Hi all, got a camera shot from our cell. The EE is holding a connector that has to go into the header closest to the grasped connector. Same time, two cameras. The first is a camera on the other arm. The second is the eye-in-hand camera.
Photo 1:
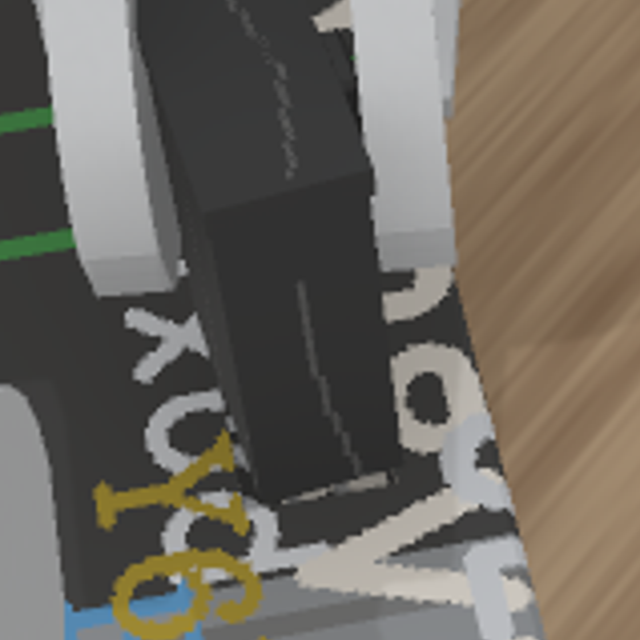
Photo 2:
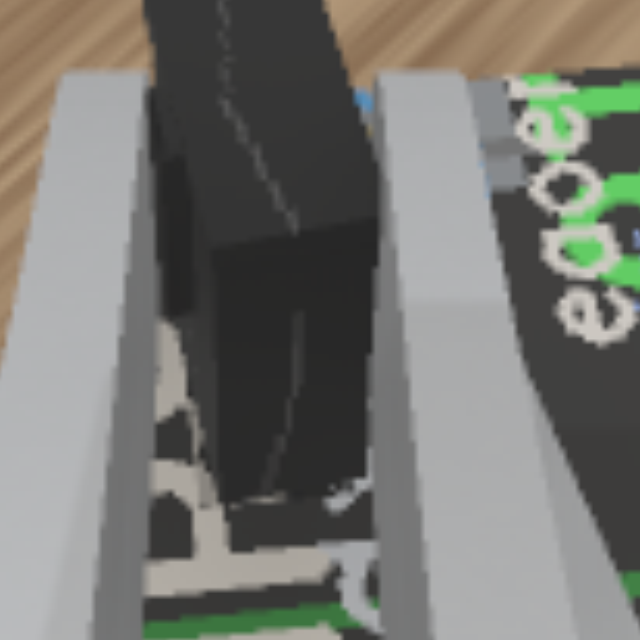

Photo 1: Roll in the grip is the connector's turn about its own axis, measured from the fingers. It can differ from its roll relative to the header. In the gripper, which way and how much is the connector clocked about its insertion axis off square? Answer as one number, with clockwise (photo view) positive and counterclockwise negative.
-13.2°
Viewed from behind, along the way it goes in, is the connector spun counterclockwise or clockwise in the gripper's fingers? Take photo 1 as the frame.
counterclockwise
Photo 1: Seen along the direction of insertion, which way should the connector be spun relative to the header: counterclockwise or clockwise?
It should be spun clockwise.
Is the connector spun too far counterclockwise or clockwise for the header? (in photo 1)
Counterclockwise
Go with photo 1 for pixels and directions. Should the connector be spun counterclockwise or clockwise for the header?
Clockwise
